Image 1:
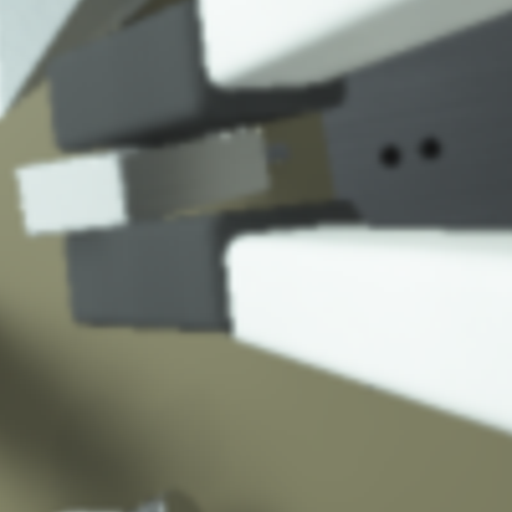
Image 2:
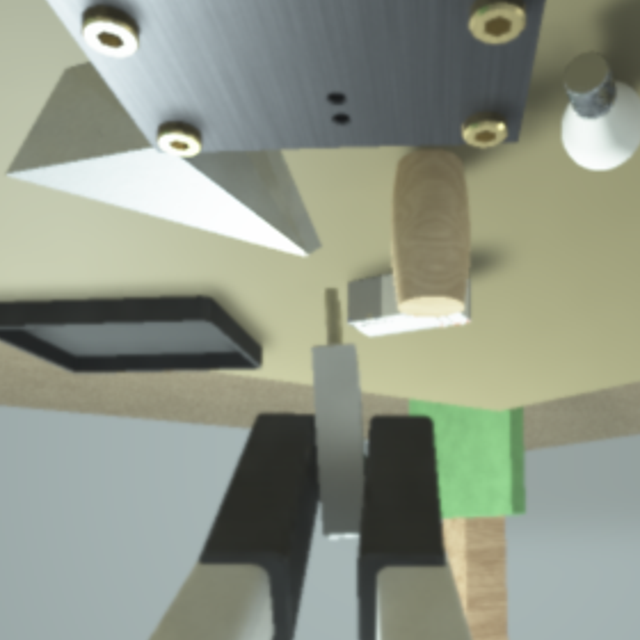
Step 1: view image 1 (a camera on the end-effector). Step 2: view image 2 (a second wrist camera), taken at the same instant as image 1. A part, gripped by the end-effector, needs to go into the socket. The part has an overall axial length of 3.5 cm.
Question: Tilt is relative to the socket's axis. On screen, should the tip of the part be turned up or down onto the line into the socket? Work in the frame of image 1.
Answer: down
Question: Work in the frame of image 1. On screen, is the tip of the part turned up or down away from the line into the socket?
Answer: up
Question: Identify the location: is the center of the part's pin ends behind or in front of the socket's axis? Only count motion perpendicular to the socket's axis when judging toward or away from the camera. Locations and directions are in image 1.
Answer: behind
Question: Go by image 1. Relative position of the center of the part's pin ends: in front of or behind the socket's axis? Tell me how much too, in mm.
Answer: behind, 5.4 mm
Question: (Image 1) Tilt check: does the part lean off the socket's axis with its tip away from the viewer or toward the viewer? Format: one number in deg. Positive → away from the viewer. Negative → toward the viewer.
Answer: 1
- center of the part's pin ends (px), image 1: [259, 155]
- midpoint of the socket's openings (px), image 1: [410, 153]
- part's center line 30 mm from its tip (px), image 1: [104, 189]
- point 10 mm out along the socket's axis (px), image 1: [373, 156]
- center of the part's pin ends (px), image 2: [332, 296]
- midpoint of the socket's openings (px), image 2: [339, 109]
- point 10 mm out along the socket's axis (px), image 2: [339, 174]
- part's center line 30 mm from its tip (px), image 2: [345, 498]
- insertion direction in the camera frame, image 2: [-0.01, -0.99, 0.12]
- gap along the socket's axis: 26.0 mm
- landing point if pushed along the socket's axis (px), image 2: [333, 130]
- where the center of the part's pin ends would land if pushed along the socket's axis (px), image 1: [367, 147]
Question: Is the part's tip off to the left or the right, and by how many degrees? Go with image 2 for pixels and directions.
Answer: The left, 4°
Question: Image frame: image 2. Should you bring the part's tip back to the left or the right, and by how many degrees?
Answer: The right, 4°
